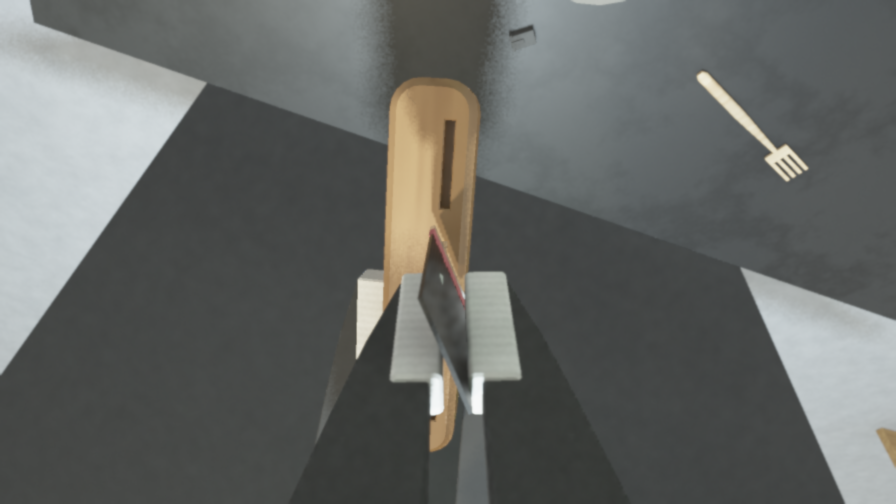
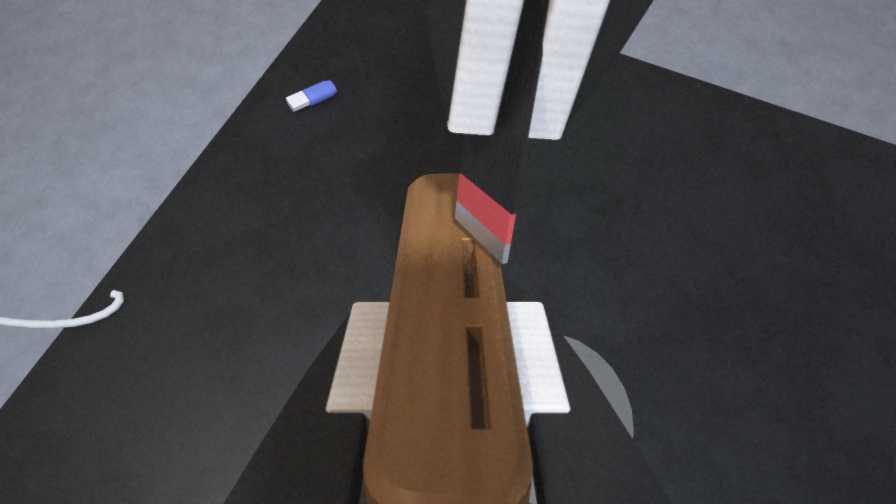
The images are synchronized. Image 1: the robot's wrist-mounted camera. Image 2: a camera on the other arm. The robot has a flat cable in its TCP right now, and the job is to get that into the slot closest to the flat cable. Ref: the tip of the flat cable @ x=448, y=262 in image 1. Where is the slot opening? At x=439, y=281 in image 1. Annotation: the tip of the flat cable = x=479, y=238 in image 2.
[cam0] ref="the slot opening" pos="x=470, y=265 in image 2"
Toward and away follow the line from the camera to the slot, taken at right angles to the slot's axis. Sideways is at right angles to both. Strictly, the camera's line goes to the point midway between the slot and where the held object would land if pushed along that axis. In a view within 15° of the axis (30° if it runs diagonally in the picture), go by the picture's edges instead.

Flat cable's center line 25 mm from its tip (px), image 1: x=447, y=295
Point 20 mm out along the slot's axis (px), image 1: x=428, y=309
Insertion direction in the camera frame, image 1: [0.10, -0.24, 0.96]
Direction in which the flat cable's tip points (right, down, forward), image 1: [0.01, -0.24, 0.97]
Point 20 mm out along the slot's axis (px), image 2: x=472, y=166
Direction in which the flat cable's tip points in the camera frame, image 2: [-0.10, 0.86, 0.49]
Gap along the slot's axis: 2.5 mm
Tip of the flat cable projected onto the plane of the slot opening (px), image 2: x=478, y=249
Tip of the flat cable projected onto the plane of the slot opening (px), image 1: x=449, y=259

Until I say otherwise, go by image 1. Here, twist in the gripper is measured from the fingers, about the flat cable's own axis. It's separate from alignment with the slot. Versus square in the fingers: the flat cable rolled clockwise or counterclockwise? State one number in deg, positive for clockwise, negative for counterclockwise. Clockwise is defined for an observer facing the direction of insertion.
-21.0

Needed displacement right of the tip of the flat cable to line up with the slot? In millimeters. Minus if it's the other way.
-0.2

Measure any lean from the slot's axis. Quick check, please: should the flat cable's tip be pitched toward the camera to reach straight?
Yes

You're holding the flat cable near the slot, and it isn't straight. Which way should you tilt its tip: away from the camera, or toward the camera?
toward

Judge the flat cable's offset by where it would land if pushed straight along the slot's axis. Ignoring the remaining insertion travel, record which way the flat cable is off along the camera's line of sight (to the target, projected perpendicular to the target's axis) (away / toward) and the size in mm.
Toward, 6.1 mm

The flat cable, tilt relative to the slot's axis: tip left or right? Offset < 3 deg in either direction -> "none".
Left

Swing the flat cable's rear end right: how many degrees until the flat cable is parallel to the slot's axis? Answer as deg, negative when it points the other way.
-5.1

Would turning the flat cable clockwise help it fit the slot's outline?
Yes.

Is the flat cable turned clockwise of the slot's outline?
No.
